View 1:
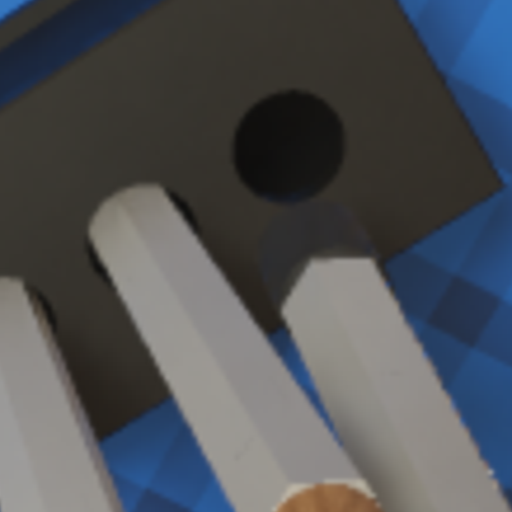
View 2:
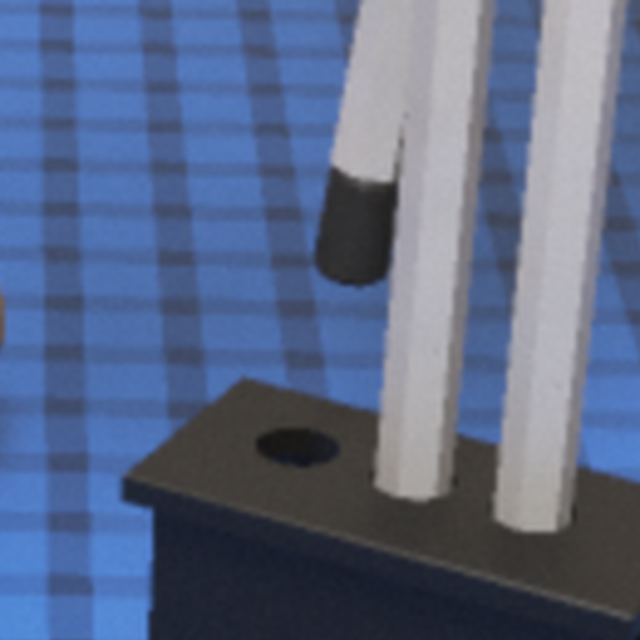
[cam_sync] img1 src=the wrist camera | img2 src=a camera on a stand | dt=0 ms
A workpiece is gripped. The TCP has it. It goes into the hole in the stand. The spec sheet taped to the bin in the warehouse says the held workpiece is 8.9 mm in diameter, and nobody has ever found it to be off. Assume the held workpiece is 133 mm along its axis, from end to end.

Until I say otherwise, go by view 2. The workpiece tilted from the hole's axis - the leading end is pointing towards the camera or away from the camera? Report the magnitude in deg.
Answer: 3.2 deg towards
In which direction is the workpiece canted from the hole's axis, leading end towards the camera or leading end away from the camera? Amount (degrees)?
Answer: 3.2 deg towards
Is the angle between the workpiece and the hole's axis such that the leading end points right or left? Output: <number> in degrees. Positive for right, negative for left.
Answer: -6.2
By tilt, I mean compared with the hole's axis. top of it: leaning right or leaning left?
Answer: right
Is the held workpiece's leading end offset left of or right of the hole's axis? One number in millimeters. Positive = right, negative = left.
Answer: 4.5
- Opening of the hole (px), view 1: (289, 147)
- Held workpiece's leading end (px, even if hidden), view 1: (309, 247)
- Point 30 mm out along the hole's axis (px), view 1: (359, 220)
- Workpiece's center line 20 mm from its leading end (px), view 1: (355, 338)
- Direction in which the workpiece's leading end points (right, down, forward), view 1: [0.00, -0.47, 0.88]
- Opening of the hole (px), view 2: (297, 447)
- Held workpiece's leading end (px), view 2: (348, 275)
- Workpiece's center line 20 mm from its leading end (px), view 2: (379, 113)
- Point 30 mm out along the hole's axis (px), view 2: (313, 215)
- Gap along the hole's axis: 22.7 mm
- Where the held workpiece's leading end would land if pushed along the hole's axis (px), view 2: (335, 449)
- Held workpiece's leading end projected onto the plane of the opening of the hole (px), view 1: (260, 190)
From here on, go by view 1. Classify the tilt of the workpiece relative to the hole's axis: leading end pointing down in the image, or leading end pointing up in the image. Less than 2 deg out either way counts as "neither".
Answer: Up
